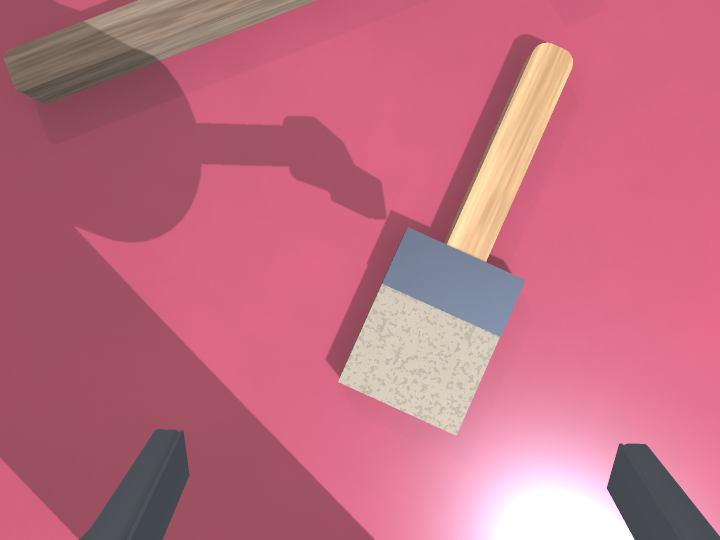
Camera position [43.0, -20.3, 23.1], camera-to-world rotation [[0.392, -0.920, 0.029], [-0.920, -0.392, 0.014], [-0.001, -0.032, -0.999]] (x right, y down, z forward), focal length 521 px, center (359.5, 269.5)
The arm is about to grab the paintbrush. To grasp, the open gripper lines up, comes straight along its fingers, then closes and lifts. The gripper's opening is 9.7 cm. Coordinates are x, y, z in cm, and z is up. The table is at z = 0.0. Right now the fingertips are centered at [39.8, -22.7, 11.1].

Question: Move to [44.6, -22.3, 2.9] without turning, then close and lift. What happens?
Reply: The fingers miss it, and close on air.
